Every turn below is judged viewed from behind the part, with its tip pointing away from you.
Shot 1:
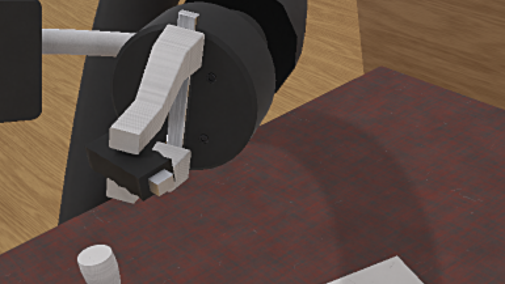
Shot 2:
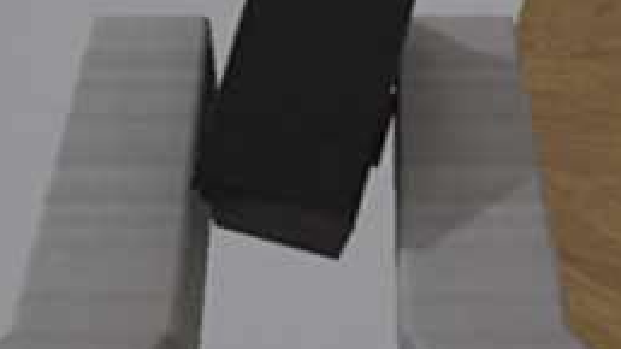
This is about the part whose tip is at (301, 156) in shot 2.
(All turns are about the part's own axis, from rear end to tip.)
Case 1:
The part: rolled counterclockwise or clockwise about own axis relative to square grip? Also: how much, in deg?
15 degrees clockwise
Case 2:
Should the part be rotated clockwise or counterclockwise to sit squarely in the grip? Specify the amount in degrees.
15 degrees counterclockwise
